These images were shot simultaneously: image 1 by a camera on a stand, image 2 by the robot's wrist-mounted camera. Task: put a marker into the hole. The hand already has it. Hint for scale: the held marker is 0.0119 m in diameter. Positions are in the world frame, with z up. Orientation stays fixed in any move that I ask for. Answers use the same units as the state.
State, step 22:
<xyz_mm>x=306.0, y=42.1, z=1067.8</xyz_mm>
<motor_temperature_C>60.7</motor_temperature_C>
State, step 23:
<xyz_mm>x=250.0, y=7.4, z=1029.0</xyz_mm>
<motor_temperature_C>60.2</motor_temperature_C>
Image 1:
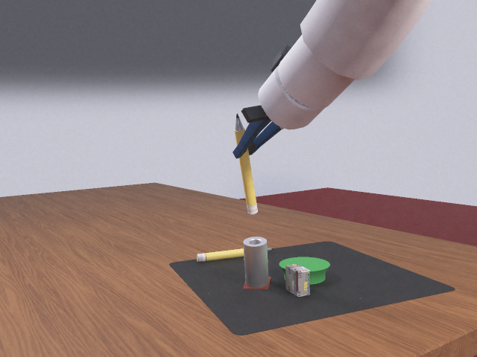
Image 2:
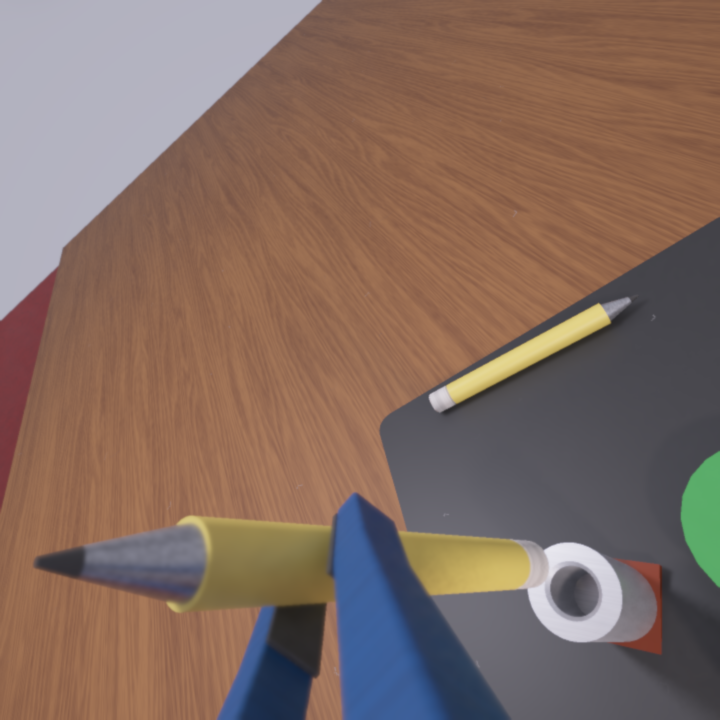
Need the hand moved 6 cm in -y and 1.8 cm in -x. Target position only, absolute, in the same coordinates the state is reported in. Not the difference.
x=232.0, y=-52.6, z=1029.0
